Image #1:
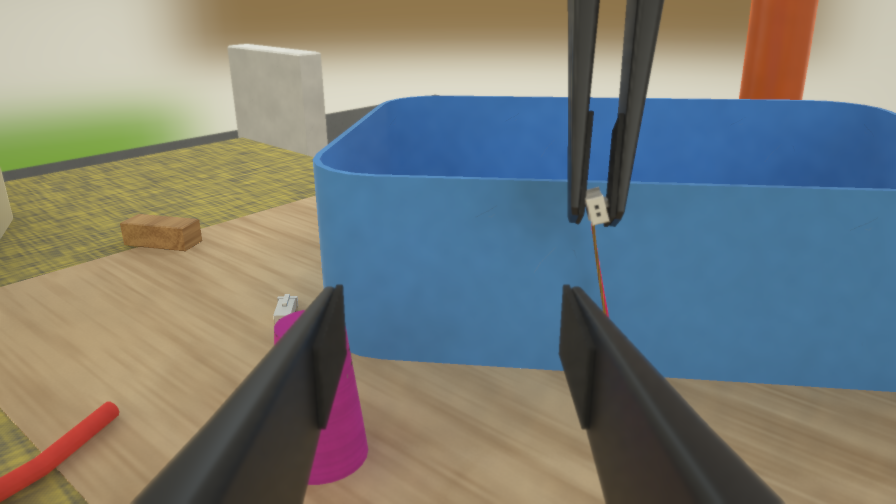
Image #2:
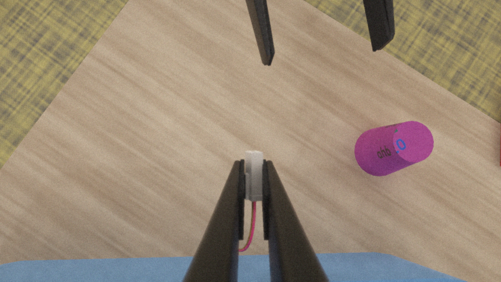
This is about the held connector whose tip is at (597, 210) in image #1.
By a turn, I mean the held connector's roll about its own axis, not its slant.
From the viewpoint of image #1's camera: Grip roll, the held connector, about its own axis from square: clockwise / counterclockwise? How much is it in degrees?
20° counterclockwise
